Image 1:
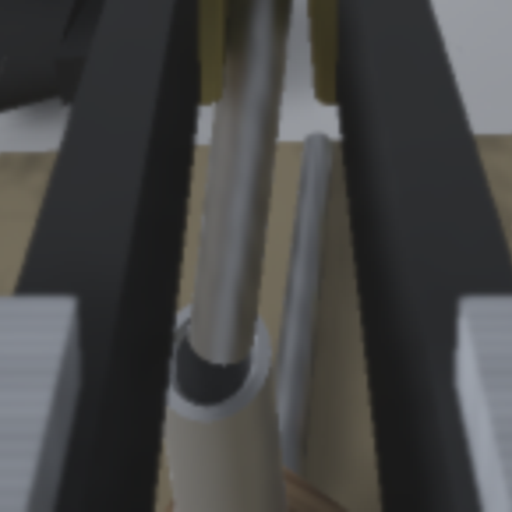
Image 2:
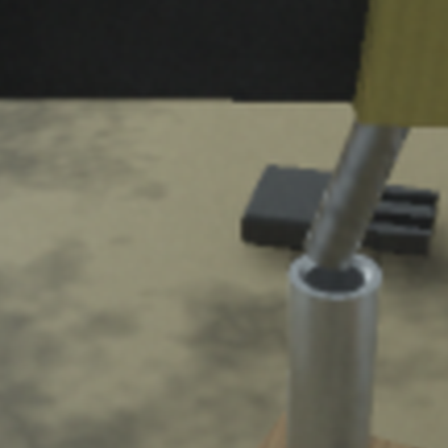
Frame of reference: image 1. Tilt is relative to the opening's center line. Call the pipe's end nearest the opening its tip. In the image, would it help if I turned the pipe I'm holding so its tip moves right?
Yes
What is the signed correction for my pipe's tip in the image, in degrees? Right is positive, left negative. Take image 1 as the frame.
13°
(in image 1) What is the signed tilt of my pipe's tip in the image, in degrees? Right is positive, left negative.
-13°
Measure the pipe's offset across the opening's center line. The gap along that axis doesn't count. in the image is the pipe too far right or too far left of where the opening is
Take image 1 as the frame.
too far right
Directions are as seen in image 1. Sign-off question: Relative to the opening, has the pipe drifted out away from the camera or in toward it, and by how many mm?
In toward the camera, 1.7 mm
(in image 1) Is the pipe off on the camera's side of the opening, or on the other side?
the camera's side
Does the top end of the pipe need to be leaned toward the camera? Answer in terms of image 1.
Yes
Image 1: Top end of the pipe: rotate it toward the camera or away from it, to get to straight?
Toward
